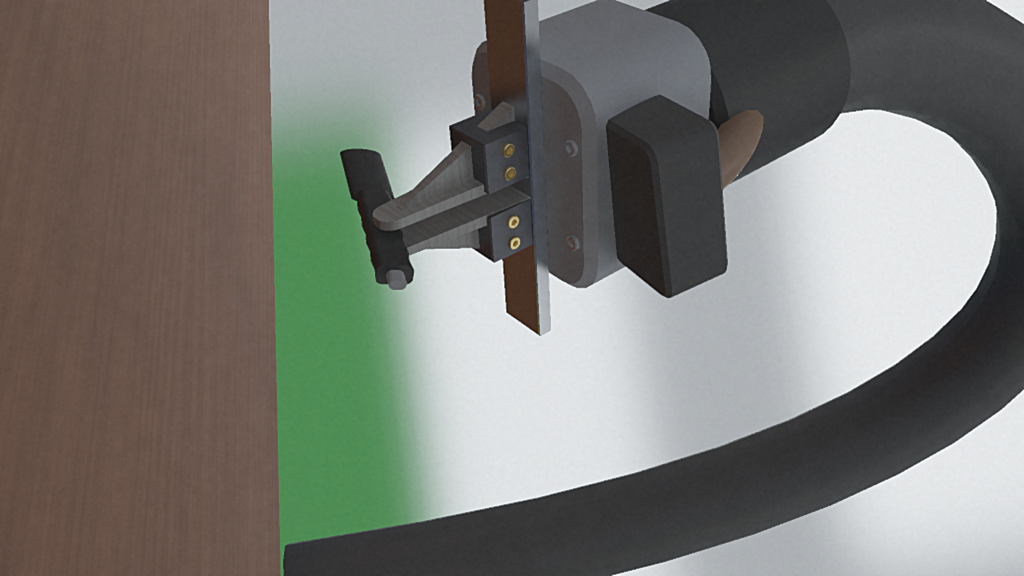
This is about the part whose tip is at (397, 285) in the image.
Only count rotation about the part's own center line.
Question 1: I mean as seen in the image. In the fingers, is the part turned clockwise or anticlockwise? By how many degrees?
clockwise, 14°

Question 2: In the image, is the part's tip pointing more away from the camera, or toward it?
toward

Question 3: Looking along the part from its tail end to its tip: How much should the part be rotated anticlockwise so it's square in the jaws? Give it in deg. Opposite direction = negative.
-14
